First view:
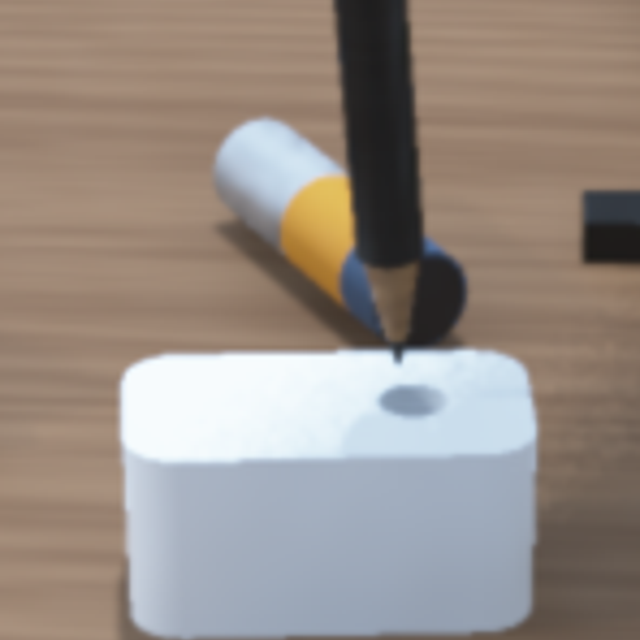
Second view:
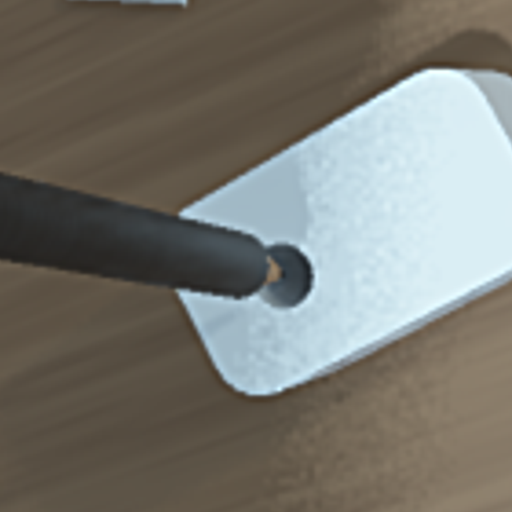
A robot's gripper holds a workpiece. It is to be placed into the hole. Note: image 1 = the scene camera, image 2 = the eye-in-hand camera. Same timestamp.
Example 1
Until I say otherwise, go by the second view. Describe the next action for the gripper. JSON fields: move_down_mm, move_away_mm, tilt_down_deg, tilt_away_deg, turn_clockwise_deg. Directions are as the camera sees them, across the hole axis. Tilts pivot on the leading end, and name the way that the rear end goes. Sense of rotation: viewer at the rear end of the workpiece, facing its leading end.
{"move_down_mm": 0.2, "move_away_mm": 1.7, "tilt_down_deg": 8, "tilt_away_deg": 2, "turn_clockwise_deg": 0}

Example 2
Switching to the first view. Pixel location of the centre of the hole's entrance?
(413, 400)

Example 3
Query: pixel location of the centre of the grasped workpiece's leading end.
(398, 364)

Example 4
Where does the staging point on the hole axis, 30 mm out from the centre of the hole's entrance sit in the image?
(414, 157)

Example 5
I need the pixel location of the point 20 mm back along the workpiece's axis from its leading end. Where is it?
(387, 213)

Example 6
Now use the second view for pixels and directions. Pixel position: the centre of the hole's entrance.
(282, 275)

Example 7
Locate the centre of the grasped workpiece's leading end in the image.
(281, 274)

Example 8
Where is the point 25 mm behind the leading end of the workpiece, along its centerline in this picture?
(207, 259)

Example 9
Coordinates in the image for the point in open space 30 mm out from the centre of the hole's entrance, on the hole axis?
(191, 295)

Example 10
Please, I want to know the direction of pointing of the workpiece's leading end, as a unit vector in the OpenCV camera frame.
[0.47, 0.14, 0.87]

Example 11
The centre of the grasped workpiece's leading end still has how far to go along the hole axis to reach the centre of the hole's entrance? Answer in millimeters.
4.6 mm

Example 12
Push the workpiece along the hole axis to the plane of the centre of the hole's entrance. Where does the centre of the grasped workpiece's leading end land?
(294, 271)

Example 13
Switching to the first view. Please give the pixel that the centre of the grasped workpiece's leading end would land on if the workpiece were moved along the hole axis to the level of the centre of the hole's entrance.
(398, 399)

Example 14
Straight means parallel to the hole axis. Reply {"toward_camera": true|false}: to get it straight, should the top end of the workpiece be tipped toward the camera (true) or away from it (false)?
{"toward_camera": false}

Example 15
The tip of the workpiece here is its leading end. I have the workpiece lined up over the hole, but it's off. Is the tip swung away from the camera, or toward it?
Away from the camera.
